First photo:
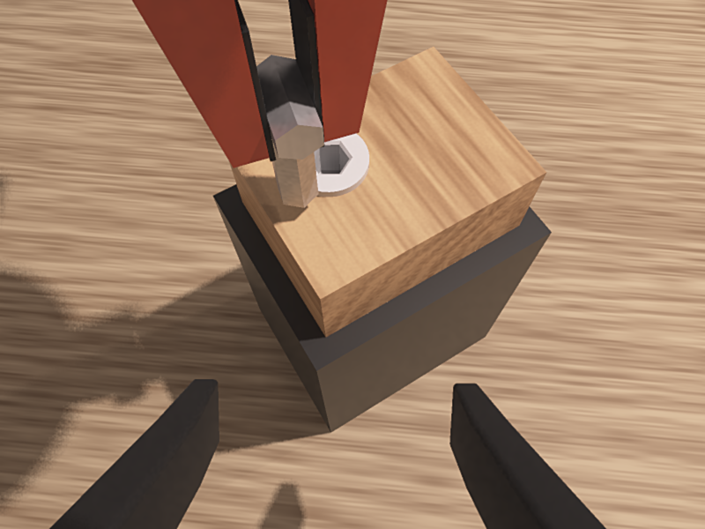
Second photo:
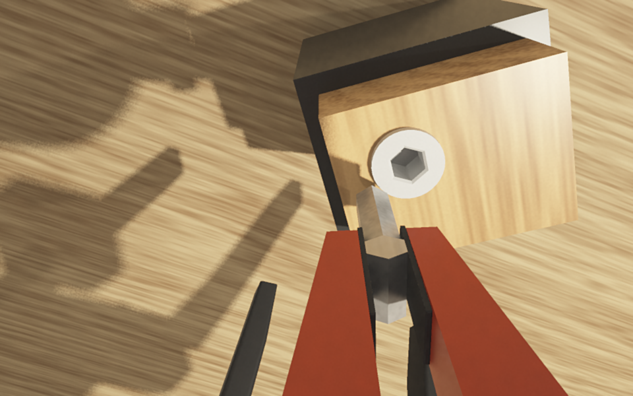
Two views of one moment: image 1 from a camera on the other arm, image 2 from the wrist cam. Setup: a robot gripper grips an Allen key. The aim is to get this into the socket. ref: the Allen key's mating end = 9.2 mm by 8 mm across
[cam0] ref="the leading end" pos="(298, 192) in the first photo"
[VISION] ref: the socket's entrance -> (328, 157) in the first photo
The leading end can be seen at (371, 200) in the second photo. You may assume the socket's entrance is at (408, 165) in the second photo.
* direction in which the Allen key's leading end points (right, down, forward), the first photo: [0.01, 0.43, 0.90]
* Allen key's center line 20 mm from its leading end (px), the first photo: (288, 135)
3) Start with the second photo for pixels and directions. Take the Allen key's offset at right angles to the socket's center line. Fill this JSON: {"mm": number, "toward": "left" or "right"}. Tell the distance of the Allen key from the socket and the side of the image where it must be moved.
{"mm": 12, "toward": "right"}
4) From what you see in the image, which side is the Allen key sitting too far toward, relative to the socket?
The left
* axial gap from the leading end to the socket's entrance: 3 mm
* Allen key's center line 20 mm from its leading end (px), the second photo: (379, 238)
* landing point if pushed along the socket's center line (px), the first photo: (299, 198)
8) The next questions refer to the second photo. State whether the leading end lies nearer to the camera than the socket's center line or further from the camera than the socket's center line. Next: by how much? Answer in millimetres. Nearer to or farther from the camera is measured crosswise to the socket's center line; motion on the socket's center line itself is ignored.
5 mm further
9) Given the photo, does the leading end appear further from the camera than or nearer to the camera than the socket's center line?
further
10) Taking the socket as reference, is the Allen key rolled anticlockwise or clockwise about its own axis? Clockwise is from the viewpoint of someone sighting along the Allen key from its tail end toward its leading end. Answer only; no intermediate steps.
clockwise
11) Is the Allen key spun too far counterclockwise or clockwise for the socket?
Clockwise
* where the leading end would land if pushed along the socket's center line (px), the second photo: (370, 196)
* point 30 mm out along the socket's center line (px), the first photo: (322, 62)
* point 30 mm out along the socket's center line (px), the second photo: (431, 218)
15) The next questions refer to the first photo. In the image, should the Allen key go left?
No
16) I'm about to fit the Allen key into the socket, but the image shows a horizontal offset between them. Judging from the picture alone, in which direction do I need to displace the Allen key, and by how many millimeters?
Right, 8 mm.
